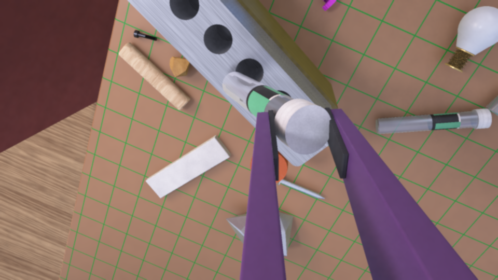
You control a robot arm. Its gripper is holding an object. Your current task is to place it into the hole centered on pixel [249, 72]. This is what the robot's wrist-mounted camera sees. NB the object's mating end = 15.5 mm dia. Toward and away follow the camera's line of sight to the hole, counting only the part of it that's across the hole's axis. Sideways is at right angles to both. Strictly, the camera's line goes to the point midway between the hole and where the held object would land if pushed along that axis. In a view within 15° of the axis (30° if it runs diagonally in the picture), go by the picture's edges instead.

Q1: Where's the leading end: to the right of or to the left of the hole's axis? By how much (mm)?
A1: 6.1 mm left
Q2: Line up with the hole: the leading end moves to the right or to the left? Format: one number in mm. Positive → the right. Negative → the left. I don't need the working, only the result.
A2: +6.1
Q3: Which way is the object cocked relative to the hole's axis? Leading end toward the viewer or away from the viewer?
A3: Away
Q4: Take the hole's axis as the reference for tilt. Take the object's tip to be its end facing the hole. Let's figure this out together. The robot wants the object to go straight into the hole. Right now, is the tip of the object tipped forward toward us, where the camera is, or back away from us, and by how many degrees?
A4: Back away from us, 16 degrees.
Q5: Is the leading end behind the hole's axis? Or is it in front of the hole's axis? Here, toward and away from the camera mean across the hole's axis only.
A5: Behind
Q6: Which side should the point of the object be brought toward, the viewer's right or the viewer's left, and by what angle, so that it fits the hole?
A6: The viewer's right, 19°
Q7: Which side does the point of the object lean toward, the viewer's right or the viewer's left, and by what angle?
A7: The viewer's left, 19°
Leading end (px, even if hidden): [234, 84]
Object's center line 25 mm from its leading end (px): [246, 91]
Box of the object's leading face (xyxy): [223, 72, 244, 95]
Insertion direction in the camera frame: [0.10, -0.44, 0.89]
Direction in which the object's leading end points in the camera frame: [-0.31, -0.31, 0.90]
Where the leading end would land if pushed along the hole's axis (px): [236, 79]
